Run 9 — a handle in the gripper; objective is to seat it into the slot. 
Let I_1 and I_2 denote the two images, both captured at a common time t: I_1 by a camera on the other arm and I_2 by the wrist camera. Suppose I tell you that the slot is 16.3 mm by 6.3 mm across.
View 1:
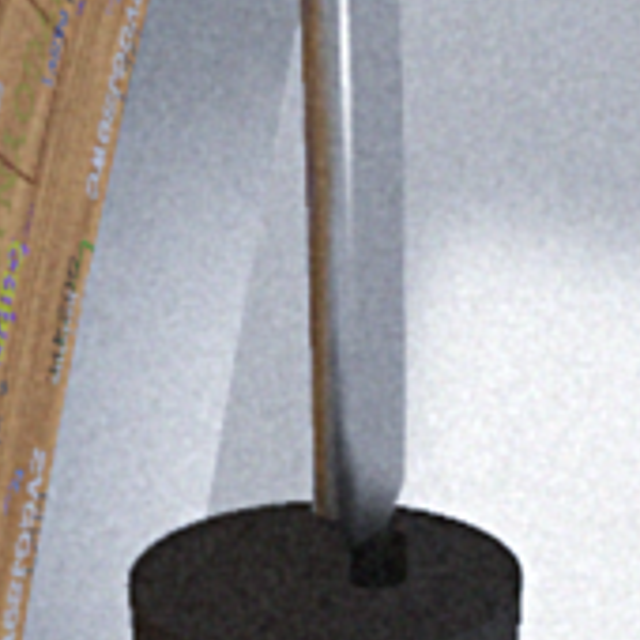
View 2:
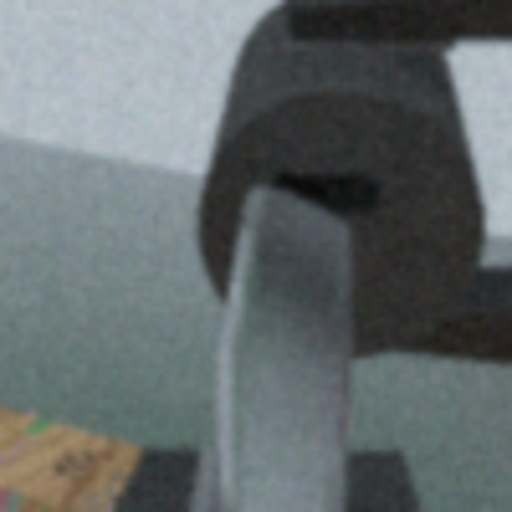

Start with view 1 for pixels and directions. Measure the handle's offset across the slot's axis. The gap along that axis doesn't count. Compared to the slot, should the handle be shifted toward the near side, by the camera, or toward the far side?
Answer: Toward the near side, 3.3 mm.

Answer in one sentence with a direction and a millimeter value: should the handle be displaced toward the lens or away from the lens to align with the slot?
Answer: It should be displaced 3.3 mm toward the lens.

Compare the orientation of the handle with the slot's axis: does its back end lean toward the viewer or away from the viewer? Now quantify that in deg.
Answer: 0°

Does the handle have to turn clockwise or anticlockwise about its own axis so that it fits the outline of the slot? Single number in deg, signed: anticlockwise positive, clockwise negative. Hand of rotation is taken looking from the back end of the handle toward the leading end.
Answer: 26

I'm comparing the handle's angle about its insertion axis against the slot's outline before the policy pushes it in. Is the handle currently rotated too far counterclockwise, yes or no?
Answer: No.
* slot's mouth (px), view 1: (377, 556)
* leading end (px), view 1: (361, 530)
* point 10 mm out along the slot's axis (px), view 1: (377, 464)
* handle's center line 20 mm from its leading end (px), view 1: (359, 344)
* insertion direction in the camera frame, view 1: [0.03, 0.95, 0.30]
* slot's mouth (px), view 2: (322, 194)
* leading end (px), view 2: (298, 210)
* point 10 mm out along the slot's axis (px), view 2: (321, 220)
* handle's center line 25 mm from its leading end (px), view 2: (292, 283)
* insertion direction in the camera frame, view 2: [0.09, -0.29, 0.95]
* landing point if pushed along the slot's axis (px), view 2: (298, 206)
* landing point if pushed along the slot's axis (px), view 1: (361, 544)
